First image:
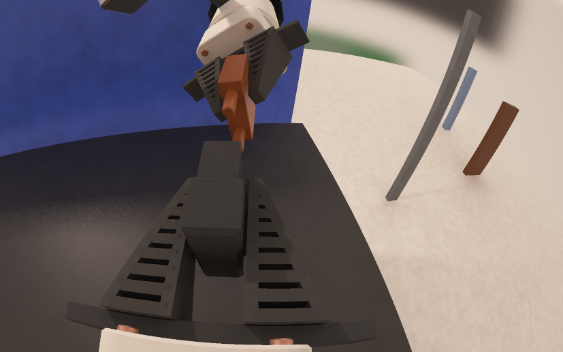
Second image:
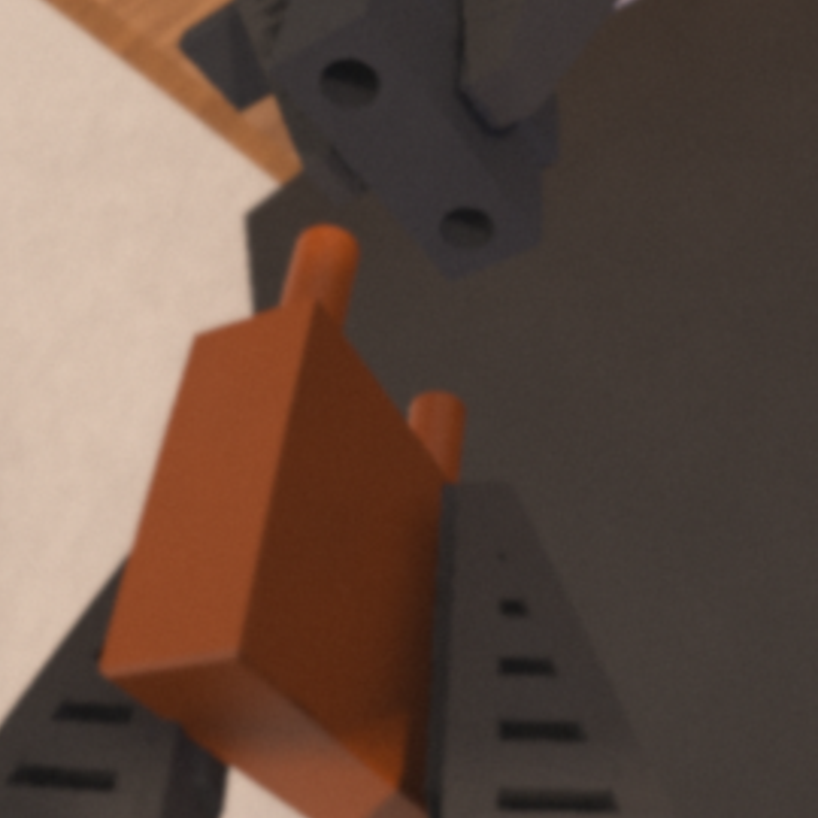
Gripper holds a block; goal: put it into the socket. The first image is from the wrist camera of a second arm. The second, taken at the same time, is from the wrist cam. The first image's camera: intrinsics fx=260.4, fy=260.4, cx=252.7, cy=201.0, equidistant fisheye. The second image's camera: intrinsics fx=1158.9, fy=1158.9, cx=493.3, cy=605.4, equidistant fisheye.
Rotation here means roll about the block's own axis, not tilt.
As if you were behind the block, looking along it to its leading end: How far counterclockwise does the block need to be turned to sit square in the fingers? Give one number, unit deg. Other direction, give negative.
-24.6
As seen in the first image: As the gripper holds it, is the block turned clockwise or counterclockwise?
Clockwise
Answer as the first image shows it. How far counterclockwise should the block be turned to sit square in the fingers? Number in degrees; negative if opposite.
24.6
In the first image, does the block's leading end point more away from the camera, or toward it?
Toward
